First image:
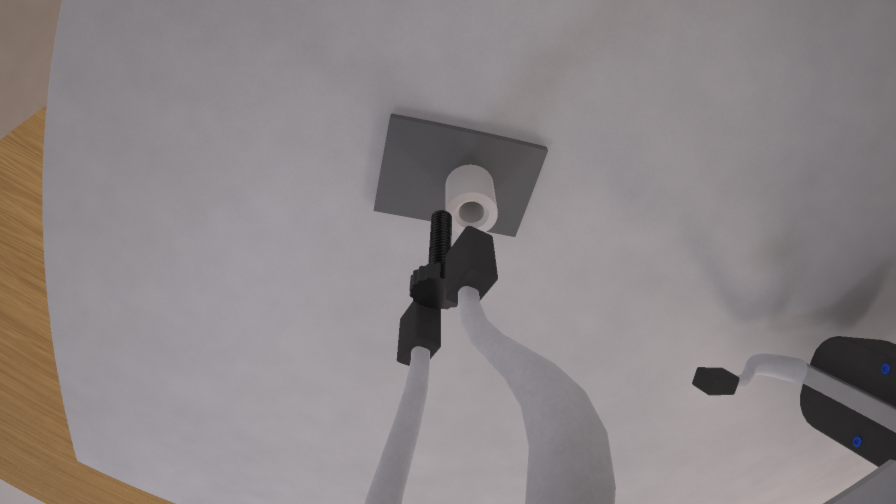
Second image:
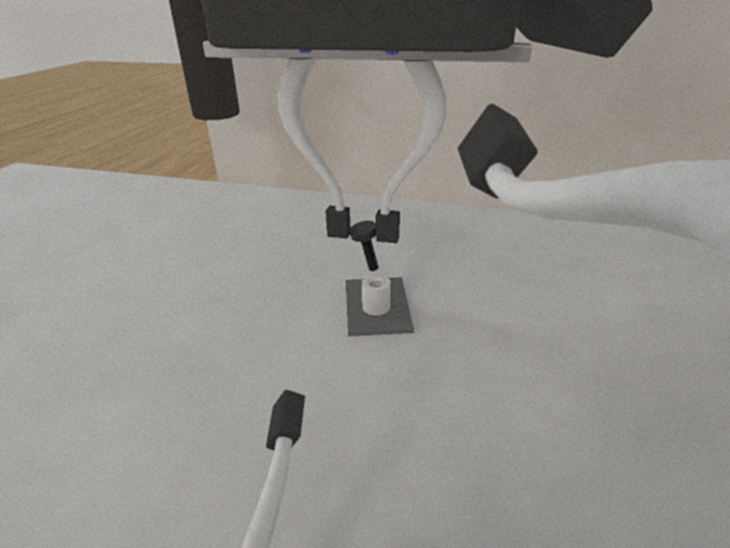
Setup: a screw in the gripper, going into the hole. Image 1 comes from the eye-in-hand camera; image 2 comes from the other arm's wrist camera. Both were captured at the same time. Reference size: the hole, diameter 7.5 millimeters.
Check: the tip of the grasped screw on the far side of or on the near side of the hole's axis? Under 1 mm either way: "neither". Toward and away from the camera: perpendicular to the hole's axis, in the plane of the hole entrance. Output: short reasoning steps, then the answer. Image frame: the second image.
The second image: leading end at (373, 268), hole at (376, 282)
The first image: leading end at (441, 216), hole at (471, 214)
Let g be the gap along the axis, d the offset away from the second image's camera, and s the offset to the right in the second image
s ≈ -1.2 mm
In the second image it looks 7.3 mm out along the axis: 0.83 g + 0.56 d = 7.3
In the first image it looks -8.4 mm across the axis (right is positive): -0.92 d + 0.38 s = -8.4
Solving: g = 3.0 mm, d = 8.6 mm
=> Far side
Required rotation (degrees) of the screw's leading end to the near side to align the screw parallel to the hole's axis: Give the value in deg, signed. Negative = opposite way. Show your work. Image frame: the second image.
If it were straight, the screw would be seen about 58° from end-on
It's seen about 56° from end-on
Its back end leans 58 - 56 = 2° to the near side, so its leading end points to the far side
=> +2
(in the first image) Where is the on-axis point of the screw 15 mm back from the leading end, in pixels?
(439, 259)
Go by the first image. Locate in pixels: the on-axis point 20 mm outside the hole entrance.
(474, 259)
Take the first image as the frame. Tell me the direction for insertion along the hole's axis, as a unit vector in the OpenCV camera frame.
[0.01, -0.63, 0.77]
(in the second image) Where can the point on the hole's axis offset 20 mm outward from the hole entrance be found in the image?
(375, 249)
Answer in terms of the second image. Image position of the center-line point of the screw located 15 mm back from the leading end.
(367, 245)
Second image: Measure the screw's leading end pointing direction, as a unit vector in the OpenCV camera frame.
[0.23, 0.80, 0.56]
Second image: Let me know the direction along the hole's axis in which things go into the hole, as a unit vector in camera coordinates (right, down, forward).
[0.02, 0.84, 0.54]
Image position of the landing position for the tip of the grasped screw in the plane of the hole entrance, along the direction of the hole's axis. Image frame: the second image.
(373, 273)
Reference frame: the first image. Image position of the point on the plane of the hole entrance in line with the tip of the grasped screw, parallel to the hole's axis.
(441, 210)
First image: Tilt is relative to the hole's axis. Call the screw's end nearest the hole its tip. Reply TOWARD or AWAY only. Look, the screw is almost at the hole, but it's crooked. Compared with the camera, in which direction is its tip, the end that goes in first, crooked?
TOWARD
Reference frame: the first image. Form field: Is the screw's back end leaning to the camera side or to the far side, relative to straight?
The back end leans 12° to the far side.
